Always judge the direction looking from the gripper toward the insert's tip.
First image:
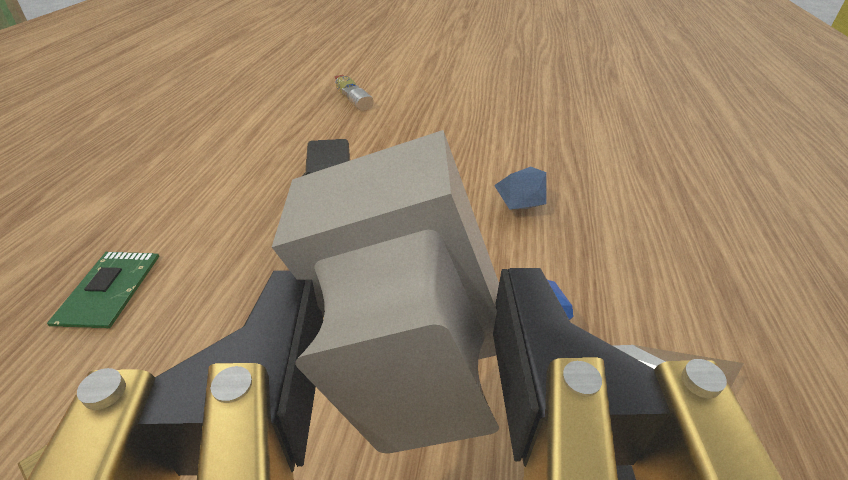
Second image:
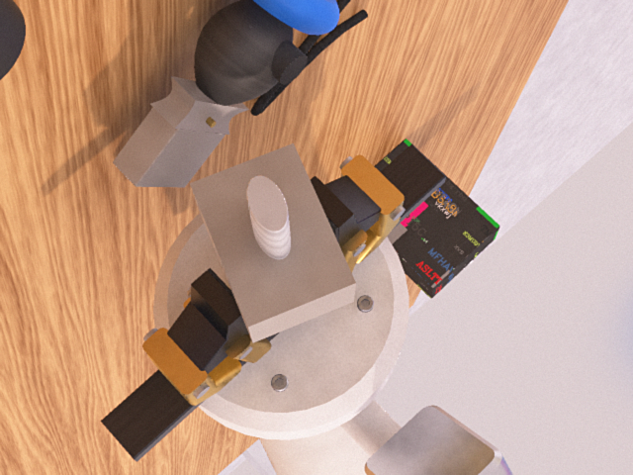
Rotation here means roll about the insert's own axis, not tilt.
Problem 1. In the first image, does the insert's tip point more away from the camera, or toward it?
Away

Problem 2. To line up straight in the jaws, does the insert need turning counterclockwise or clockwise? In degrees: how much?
Clockwise, 20°
